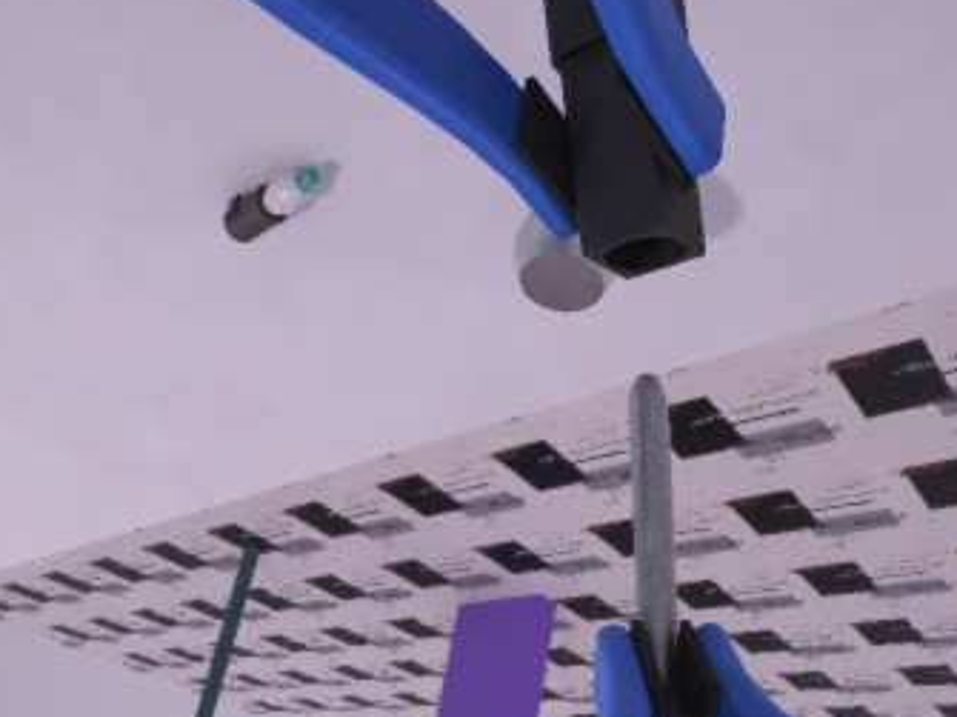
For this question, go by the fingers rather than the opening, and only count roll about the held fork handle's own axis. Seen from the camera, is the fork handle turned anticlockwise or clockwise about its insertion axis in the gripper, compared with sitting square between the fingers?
Anticlockwise
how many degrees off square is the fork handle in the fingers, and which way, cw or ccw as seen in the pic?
20° ccw
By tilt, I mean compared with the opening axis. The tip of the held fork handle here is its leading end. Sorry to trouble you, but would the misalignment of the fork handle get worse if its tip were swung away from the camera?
Yes
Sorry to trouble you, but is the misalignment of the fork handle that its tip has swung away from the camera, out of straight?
Yes
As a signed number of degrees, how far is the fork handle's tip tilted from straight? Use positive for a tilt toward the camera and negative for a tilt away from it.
-9°
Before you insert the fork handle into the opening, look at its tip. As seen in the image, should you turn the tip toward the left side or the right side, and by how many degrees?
The left side, 4 degrees
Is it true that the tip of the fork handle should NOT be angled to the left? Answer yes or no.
no
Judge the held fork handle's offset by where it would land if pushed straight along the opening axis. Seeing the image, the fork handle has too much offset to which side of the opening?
The left
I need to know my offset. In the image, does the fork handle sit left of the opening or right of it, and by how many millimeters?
Left of it, 2.4 mm
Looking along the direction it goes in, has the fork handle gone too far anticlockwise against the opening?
No
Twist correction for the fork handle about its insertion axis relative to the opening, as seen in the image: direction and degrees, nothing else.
counterclockwise 14°
